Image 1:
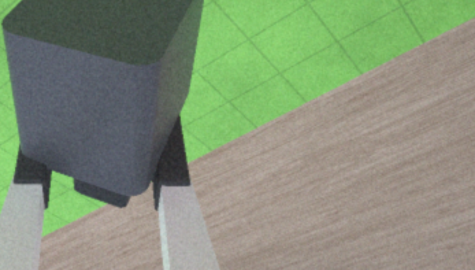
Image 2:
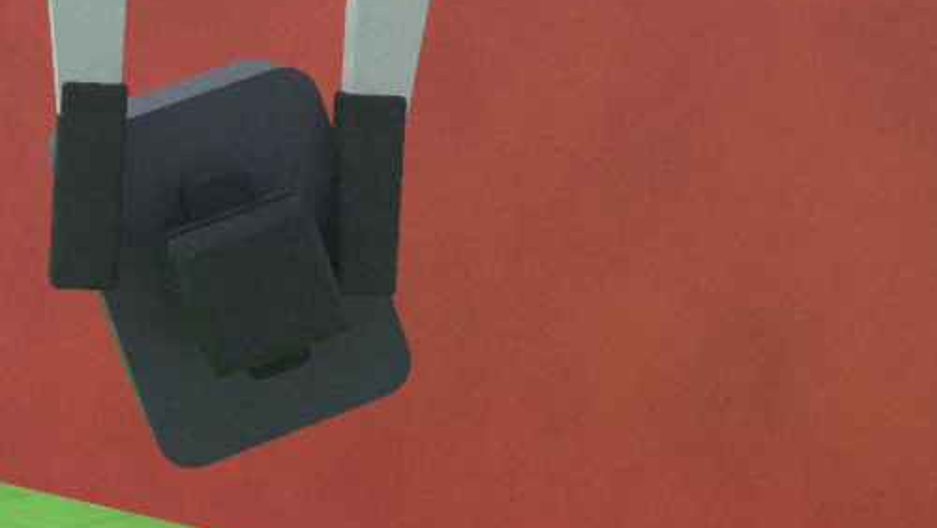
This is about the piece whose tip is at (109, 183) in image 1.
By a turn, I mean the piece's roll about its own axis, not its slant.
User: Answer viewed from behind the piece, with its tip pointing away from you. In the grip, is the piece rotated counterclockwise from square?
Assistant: no

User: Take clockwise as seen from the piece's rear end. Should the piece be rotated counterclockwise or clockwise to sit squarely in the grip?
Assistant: counterclockwise

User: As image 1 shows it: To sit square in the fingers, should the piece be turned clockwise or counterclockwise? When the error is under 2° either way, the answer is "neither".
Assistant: counterclockwise

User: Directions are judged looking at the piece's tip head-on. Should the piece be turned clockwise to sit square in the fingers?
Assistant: yes
